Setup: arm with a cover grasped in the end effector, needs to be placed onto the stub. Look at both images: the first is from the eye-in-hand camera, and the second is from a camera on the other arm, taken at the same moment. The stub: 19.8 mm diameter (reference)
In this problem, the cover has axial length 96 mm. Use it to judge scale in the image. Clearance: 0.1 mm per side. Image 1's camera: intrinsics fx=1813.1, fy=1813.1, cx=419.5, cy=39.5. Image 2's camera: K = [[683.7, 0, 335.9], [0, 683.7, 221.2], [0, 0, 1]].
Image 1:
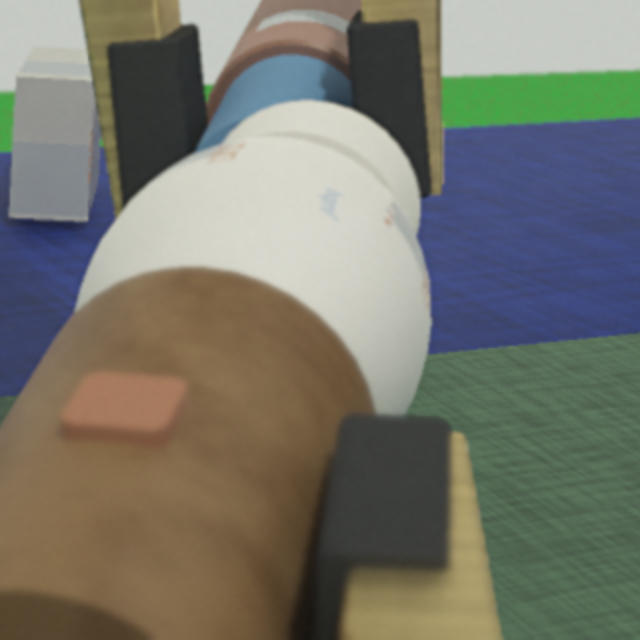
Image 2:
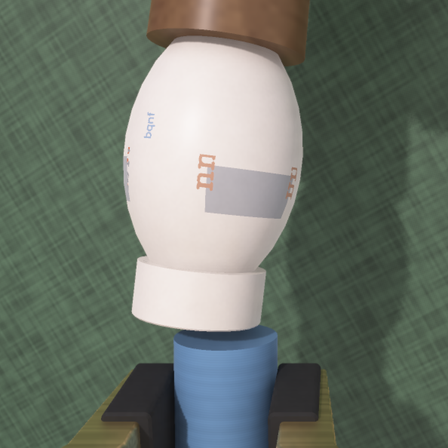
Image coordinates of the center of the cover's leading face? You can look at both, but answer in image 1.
(313, 203)

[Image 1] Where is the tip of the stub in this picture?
(267, 200)

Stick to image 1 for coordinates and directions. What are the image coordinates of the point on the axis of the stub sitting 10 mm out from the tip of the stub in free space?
(258, 227)

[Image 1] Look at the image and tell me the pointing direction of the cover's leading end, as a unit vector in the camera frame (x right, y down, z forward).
[0.12, -0.28, 0.95]

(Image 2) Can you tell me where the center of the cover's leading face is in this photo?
(197, 317)

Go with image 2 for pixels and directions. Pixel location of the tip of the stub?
(226, 335)

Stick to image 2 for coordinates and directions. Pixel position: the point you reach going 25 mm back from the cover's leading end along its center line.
(211, 188)

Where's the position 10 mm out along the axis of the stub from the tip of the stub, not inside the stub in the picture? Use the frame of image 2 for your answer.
(225, 284)

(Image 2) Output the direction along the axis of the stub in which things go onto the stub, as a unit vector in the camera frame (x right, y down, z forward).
[-0.01, 0.99, 0.11]

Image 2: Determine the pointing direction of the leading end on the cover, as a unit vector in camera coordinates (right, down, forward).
[-0.12, 0.99, 0.04]

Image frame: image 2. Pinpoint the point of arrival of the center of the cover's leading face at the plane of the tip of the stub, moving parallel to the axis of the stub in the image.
(197, 335)

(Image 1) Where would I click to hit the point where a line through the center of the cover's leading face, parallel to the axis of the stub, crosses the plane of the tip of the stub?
(315, 193)

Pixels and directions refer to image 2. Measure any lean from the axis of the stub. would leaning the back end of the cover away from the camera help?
no

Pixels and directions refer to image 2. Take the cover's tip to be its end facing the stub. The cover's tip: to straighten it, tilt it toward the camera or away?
Away, by 3°.
